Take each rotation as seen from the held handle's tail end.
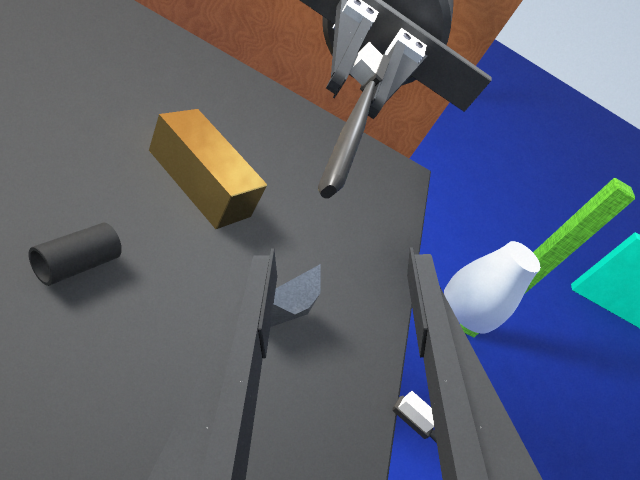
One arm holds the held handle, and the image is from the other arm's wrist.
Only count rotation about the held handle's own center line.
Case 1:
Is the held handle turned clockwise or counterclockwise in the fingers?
Counterclockwise

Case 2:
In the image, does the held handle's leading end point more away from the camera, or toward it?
Toward

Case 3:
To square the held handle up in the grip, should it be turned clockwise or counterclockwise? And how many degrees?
Clockwise, 12°
